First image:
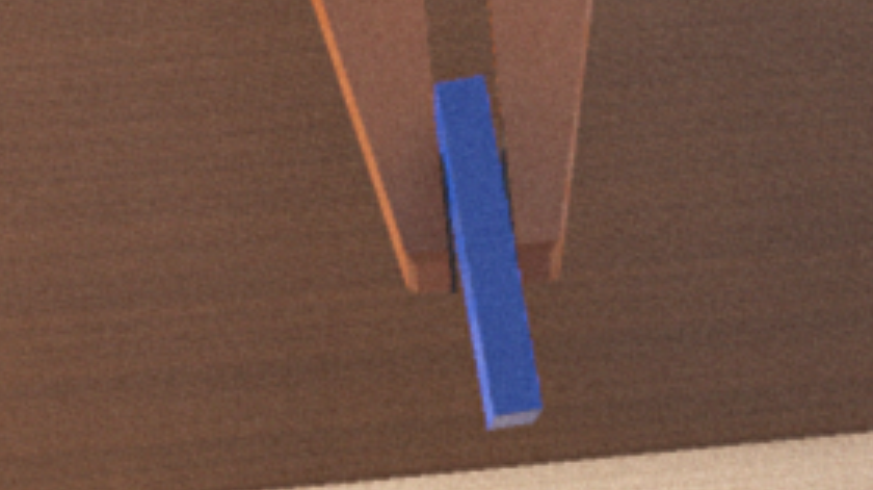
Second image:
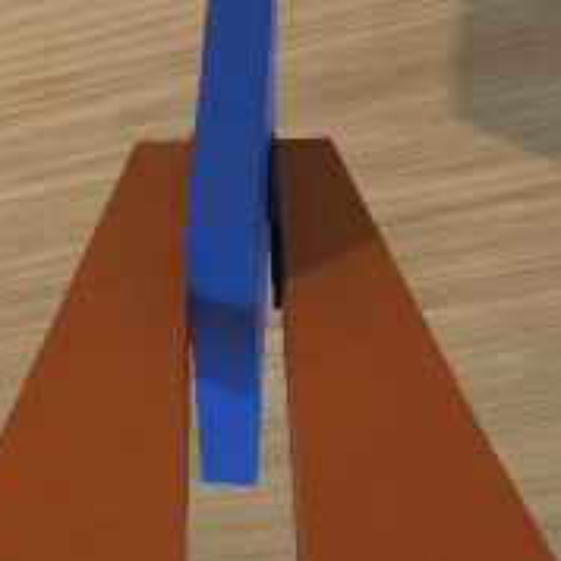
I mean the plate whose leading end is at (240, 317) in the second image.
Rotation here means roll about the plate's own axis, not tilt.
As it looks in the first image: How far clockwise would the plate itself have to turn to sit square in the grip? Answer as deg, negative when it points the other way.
5
